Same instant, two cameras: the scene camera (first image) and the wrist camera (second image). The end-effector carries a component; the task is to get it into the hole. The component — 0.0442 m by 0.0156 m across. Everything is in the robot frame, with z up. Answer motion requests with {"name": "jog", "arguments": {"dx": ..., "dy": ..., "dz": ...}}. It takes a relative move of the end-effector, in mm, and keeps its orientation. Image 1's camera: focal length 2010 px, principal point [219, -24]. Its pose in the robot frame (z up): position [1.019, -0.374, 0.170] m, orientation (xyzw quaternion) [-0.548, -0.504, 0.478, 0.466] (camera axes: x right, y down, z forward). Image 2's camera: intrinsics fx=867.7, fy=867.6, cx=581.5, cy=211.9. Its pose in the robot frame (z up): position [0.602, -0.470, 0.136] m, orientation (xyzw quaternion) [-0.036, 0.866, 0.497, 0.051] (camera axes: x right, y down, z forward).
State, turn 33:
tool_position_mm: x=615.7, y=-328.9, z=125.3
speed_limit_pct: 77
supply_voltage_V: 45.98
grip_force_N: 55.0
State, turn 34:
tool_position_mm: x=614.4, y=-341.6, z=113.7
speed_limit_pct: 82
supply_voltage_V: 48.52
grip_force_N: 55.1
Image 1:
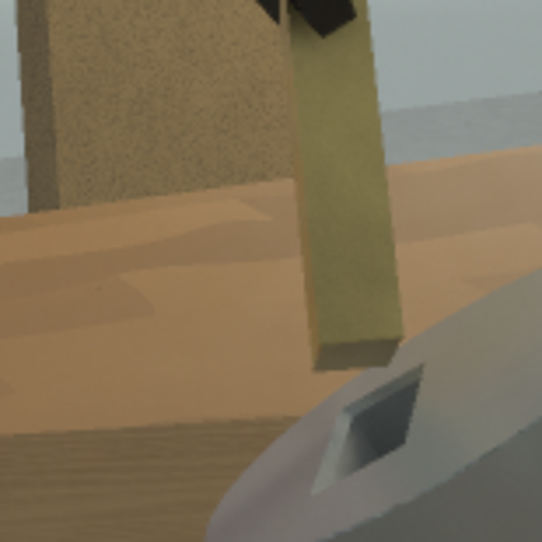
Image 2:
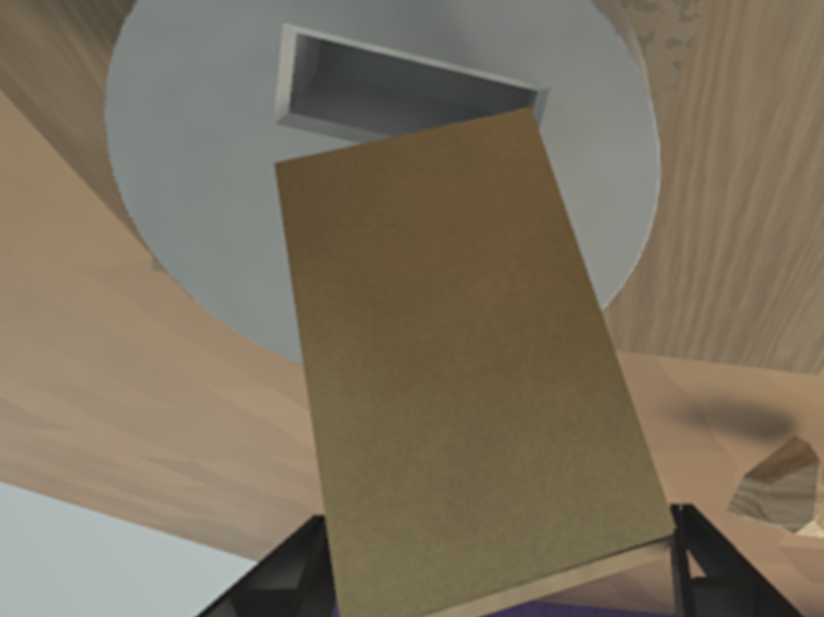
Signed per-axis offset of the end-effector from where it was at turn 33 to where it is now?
x=-1.3, y=-12.7, z=-11.6
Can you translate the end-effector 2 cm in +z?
{"name": "jog", "arguments": {"dx": 0.0, "dy": 0.0, "dz": 20.0}}
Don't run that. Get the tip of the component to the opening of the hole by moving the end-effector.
{"name": "jog", "arguments": {"dx": 3.4, "dy": 1.8, "dz": -12.8}}
